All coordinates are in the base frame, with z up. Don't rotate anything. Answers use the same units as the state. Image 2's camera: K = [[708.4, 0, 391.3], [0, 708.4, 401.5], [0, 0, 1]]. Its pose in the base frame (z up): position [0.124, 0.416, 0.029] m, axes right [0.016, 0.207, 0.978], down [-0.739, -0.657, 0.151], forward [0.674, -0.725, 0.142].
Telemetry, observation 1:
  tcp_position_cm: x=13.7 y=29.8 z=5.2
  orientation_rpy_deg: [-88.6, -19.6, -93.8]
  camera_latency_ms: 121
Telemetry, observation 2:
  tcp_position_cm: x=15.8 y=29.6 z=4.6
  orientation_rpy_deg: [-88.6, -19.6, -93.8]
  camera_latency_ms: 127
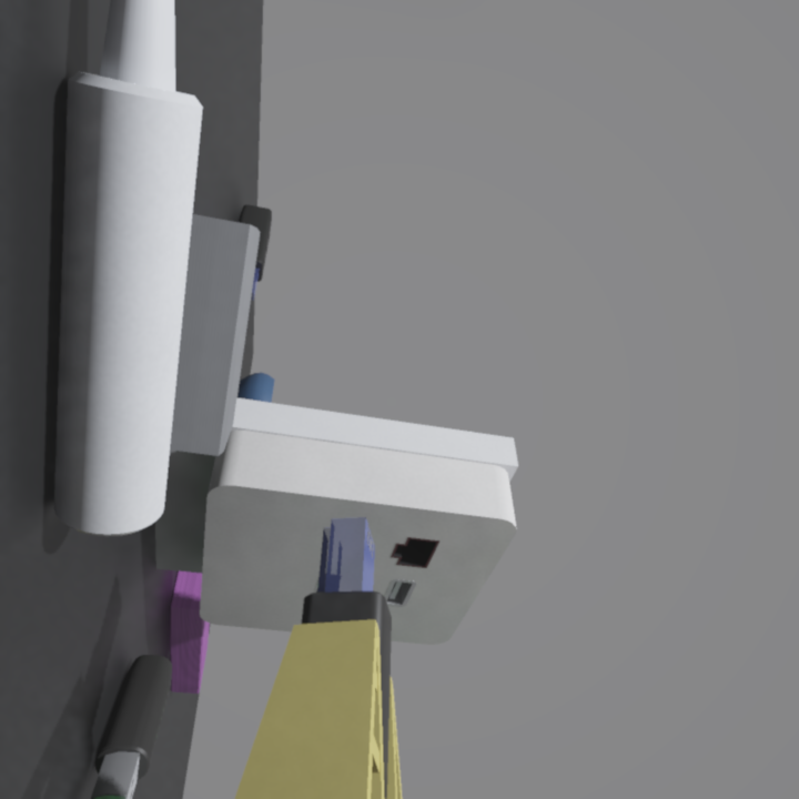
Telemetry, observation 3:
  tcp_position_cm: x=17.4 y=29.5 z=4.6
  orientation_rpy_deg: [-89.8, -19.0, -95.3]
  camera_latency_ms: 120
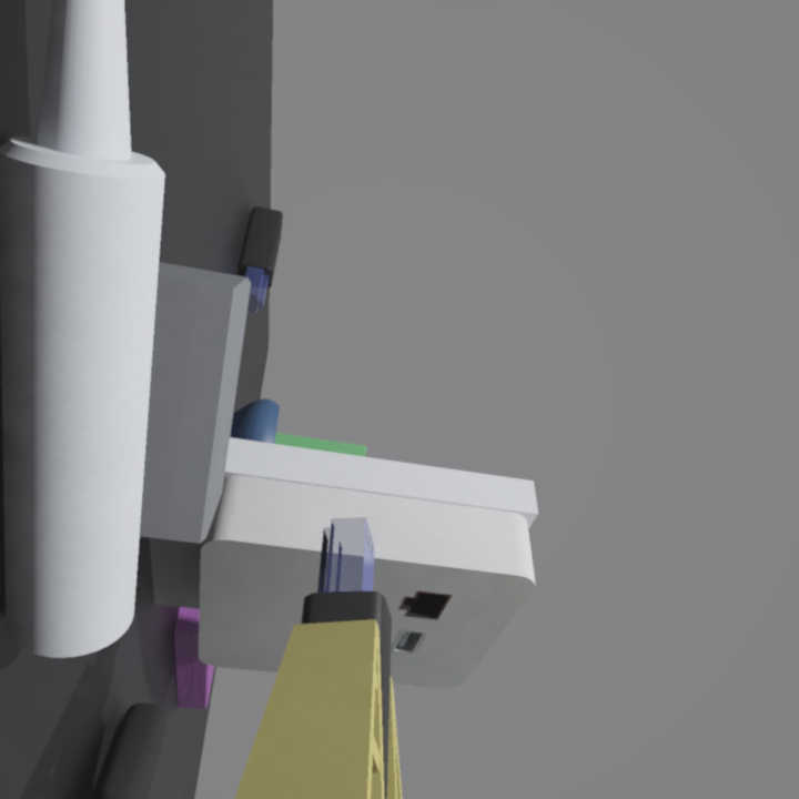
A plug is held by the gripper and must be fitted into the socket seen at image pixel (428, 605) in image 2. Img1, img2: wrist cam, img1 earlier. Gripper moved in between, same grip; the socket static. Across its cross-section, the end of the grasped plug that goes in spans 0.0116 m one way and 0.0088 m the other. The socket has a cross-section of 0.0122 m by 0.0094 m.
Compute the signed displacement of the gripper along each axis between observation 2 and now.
x=1.6 y=-0.1 z=0.0
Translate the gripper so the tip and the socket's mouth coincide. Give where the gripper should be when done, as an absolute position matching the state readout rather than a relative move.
x=17.8 y=26.1 z=7.0
